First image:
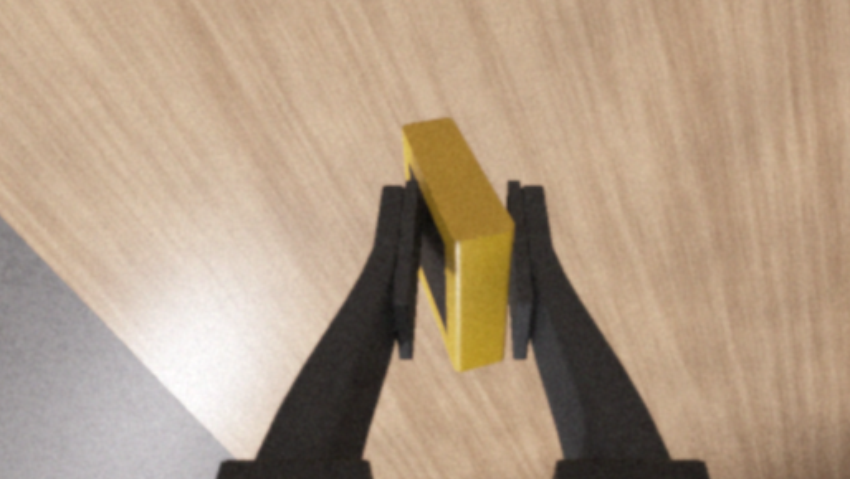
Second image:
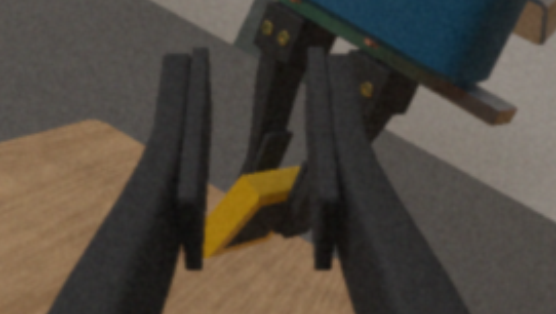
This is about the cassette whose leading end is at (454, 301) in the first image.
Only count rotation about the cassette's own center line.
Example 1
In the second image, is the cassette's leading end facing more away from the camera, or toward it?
Toward
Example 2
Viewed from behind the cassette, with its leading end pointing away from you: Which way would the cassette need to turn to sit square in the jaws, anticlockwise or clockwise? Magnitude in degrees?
18° clockwise
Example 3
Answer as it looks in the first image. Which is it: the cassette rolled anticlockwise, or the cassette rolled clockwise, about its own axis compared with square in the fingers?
Anticlockwise
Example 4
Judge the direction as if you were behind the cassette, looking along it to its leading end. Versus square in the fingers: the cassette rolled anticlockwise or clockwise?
Anticlockwise
